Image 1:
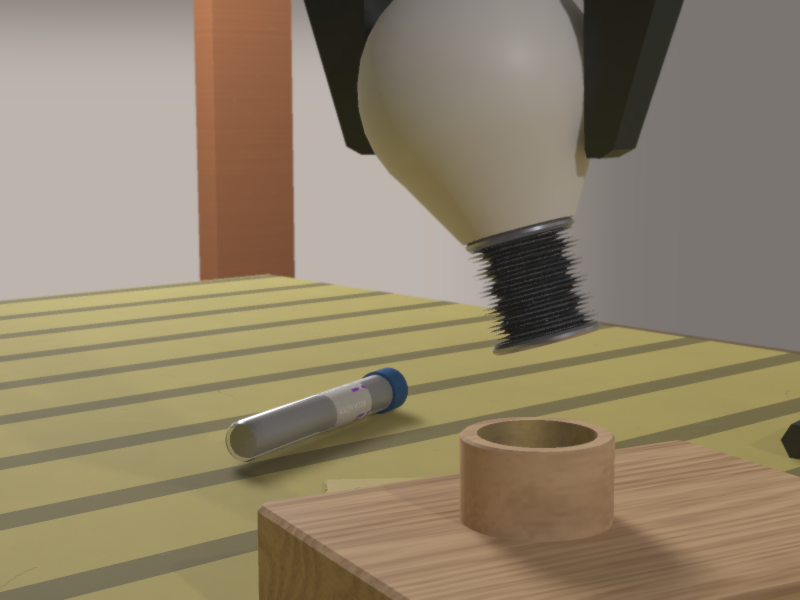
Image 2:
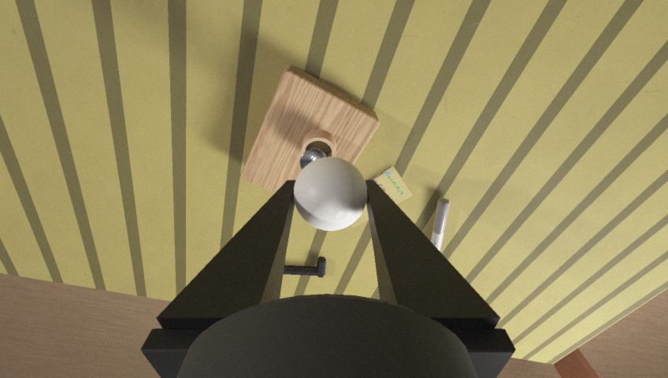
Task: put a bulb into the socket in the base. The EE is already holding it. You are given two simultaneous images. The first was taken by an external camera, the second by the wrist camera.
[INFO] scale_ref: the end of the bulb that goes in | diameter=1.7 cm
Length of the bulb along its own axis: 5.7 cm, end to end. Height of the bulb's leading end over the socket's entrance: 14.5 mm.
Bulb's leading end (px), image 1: [547, 342]
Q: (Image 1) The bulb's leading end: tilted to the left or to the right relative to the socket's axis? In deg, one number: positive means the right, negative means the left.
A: +15
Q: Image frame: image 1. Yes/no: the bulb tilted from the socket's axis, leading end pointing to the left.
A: No
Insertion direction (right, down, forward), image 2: [0.00, -0.55, 0.83]
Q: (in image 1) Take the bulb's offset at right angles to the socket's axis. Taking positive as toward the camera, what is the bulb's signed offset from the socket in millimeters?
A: +3 mm
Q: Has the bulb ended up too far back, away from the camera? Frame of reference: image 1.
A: No
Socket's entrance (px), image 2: [318, 153]
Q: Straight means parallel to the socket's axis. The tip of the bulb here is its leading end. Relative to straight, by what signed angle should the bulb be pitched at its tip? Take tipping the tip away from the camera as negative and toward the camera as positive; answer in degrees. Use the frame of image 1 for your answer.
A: -7°
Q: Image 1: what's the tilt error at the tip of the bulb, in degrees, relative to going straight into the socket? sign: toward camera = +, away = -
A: +7°
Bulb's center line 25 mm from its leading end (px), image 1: [504, 177]
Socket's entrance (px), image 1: [537, 433]
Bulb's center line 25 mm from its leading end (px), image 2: [323, 180]
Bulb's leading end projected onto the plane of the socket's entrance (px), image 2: [314, 150]
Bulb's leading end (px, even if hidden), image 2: [312, 160]
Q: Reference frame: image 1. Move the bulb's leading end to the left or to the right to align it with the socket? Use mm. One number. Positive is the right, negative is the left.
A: -1
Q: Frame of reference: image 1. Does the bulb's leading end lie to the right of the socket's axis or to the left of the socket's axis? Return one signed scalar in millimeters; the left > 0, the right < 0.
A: -1
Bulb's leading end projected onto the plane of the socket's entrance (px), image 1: [546, 438]
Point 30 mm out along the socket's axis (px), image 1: [539, 235]
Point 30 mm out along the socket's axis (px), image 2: [316, 176]
